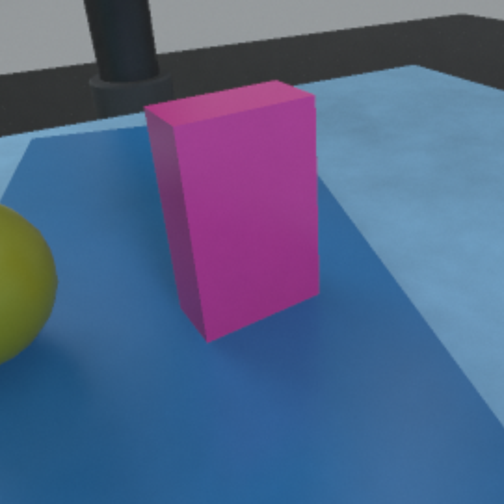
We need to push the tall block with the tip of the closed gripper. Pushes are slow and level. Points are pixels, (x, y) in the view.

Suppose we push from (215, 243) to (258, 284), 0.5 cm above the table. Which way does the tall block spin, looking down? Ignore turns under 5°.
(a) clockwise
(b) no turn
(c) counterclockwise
a
